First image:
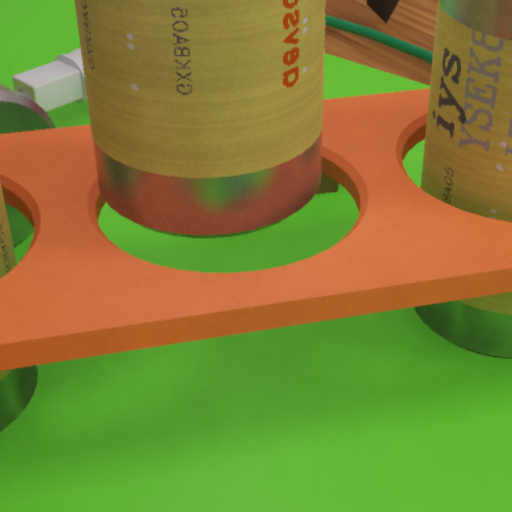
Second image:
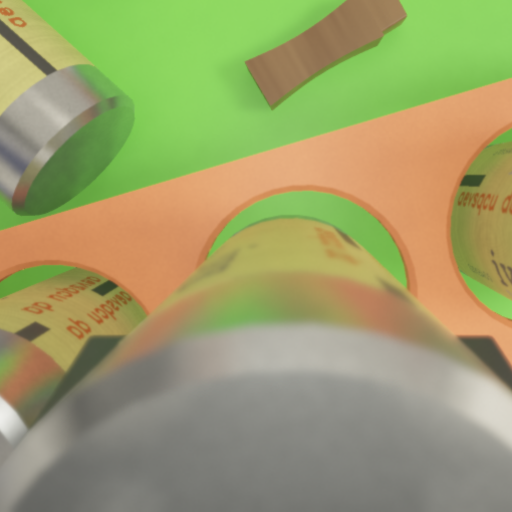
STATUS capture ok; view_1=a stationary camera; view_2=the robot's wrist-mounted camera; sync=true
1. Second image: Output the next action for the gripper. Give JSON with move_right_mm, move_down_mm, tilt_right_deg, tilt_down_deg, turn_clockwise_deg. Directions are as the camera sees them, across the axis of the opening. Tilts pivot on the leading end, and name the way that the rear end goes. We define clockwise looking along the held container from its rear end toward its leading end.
{"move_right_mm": 3.4, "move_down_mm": -0.7, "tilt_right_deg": 0, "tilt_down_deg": 0, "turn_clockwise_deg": 0}
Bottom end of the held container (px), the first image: [211, 183]
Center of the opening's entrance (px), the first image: [228, 193]
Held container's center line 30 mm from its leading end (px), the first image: [203, 39]
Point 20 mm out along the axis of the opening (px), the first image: [225, 101]
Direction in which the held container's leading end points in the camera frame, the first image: [-0.01, 0.80, 0.61]
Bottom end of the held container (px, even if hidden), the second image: [291, 303]
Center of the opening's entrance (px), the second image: [304, 298]
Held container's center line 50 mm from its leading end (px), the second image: [291, 390]
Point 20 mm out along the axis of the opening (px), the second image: [307, 321]
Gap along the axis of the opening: 2.4 mm
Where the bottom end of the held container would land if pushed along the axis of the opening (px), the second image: [291, 301]
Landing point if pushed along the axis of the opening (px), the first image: [211, 194]
